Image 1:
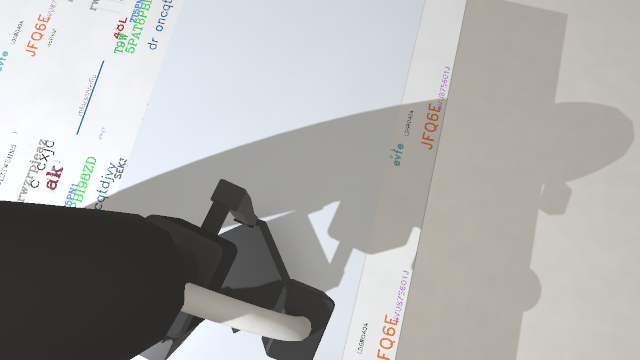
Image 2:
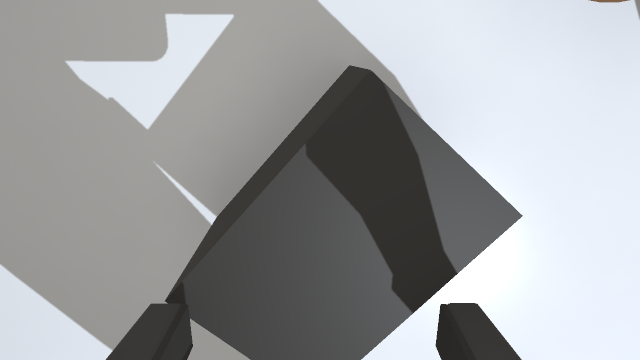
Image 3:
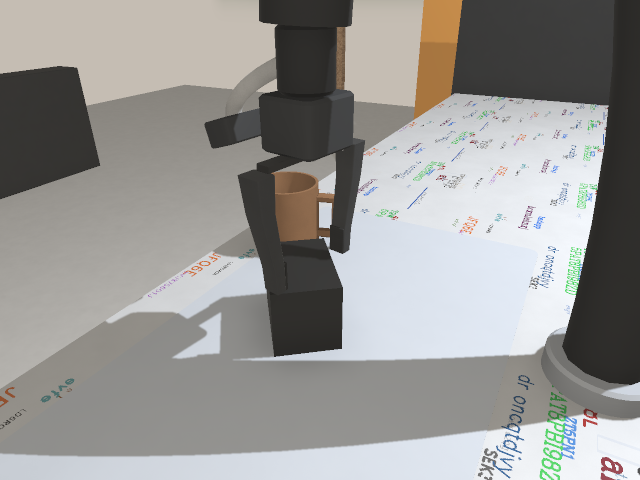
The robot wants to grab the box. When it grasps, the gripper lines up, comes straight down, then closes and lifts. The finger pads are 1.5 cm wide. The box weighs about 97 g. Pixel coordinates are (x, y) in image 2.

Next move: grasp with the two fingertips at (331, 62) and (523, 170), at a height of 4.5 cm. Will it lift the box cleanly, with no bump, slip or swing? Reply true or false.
false
